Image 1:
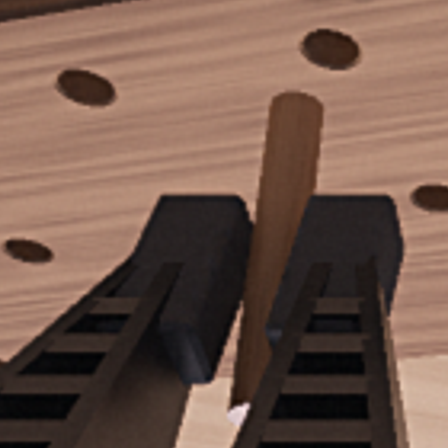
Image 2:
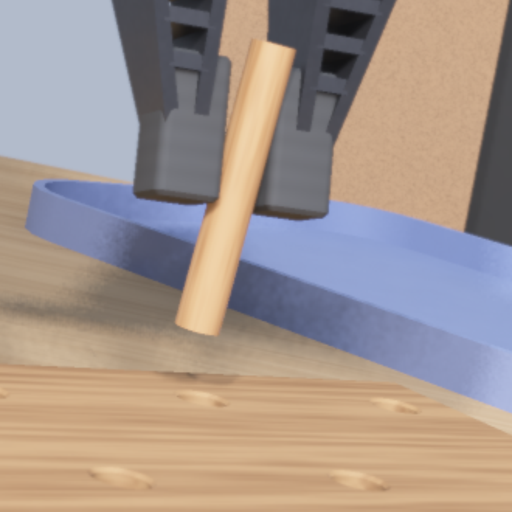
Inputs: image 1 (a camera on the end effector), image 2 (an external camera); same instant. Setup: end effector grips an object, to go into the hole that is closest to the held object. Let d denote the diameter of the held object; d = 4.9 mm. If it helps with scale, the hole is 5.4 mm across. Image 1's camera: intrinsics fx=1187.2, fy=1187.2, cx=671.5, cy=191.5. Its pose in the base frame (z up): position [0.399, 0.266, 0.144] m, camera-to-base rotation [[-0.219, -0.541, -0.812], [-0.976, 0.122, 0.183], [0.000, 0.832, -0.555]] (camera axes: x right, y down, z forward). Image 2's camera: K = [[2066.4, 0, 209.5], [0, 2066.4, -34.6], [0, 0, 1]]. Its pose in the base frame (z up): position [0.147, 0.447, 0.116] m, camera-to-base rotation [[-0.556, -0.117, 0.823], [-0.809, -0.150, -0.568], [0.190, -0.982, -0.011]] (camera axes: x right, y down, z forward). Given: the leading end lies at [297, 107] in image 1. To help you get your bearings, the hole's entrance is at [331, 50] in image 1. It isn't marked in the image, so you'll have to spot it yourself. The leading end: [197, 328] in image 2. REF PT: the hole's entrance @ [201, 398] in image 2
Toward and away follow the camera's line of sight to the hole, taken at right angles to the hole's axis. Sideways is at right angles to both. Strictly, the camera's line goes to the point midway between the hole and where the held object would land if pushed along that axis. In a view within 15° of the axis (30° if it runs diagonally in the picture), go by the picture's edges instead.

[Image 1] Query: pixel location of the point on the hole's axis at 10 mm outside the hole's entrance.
[313, 133]

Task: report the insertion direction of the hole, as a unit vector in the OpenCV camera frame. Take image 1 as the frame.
[0.00, -0.83, 0.55]

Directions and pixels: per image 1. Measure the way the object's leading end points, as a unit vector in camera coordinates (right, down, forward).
[-0.08, -0.83, 0.55]

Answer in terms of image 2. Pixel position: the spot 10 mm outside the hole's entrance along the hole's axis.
[219, 305]

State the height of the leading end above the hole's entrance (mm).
7 mm

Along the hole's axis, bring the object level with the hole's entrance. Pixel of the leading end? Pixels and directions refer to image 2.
[183, 395]

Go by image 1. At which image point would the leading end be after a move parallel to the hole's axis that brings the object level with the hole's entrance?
[310, 48]

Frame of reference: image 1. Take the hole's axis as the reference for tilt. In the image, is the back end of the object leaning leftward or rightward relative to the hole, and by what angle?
Rightward, 4.2°

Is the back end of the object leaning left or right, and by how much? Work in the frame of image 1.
Right, 4.2°

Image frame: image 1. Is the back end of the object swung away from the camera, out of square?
No

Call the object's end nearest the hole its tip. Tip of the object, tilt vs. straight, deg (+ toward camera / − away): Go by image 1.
-1.7°

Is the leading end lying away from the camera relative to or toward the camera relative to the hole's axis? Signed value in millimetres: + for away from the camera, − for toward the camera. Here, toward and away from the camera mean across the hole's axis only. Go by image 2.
-1

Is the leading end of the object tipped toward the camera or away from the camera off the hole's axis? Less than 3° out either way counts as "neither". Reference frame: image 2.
neither
